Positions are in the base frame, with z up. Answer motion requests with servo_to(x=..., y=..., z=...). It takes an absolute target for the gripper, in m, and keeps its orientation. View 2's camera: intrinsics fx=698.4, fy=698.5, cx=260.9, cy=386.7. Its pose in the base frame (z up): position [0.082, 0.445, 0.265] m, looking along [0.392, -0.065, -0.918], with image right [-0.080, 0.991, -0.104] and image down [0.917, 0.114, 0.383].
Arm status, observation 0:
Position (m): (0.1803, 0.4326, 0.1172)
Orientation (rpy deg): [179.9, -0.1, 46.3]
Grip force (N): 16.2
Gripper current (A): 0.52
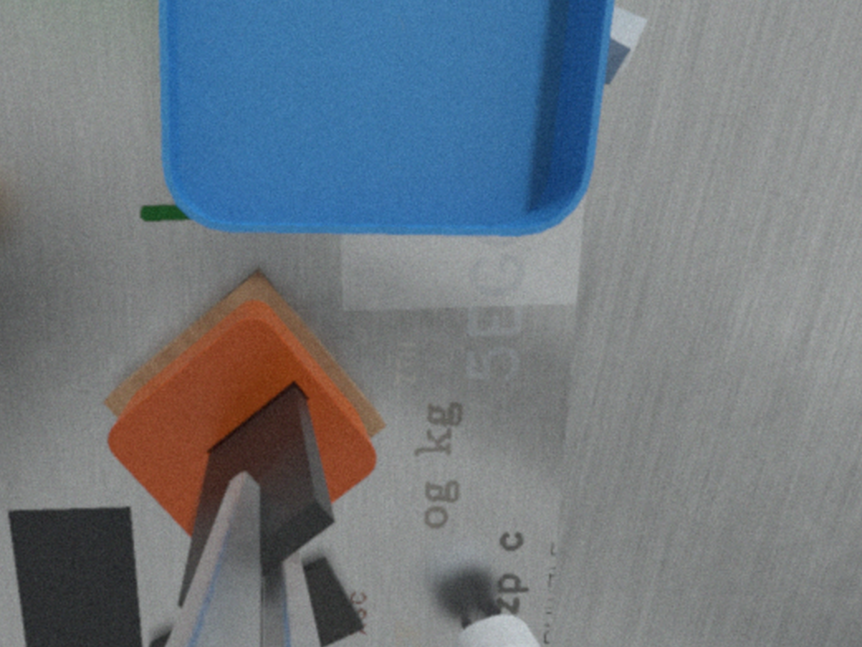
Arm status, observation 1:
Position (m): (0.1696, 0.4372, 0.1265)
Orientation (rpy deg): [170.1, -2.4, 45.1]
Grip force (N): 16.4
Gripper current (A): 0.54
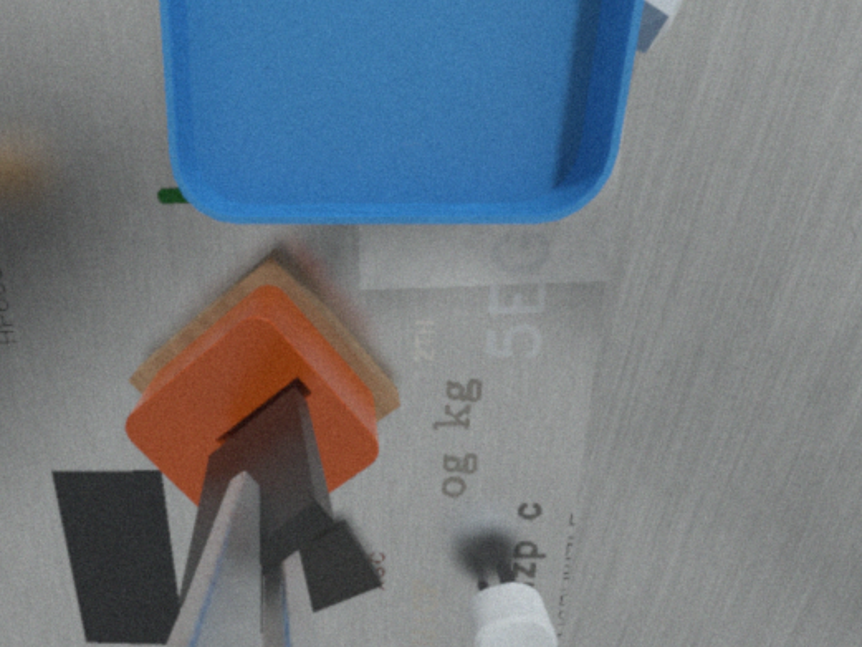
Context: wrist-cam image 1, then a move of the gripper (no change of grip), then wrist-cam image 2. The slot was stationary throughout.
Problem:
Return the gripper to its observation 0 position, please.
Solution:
servo_to(x=0.1803, y=0.4326, z=0.1172)
